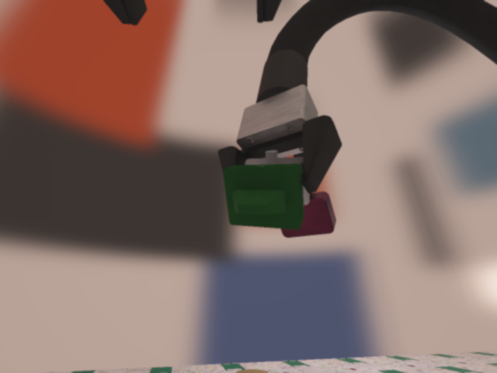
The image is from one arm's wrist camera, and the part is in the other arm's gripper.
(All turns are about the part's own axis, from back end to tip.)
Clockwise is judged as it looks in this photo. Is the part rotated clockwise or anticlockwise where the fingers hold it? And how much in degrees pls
clockwise, 14°
